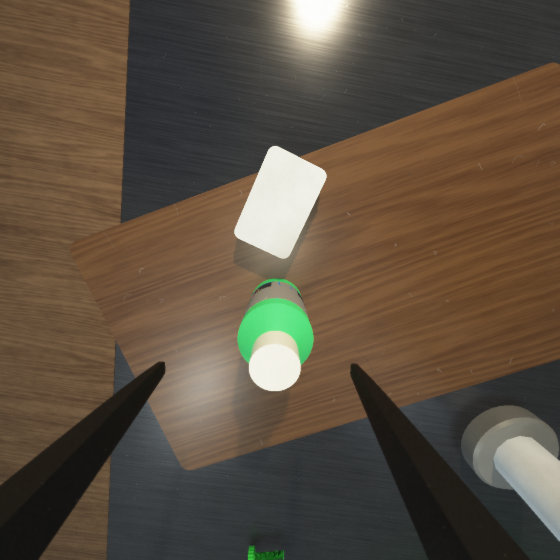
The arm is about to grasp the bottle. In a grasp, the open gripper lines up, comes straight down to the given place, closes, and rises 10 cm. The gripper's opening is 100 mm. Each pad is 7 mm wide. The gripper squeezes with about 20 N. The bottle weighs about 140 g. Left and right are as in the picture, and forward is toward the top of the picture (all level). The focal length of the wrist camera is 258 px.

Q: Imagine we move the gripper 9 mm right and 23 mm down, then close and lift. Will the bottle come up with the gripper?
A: Yes

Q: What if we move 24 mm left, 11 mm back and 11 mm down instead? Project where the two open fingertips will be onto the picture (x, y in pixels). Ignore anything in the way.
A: [134, 373] and [304, 375]

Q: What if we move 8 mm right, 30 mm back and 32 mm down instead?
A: [200, 381] and [346, 382]

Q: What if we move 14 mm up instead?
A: [152, 382] and [358, 384]

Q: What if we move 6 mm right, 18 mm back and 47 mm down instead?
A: [203, 354] and [339, 356]

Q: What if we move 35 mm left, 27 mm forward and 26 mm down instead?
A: [122, 303] and [284, 305]

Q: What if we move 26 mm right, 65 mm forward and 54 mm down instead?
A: [228, 239] and [372, 241]

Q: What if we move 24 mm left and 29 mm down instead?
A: [147, 342] and [301, 344]

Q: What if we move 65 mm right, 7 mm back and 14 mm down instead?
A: [285, 363] and [452, 365]
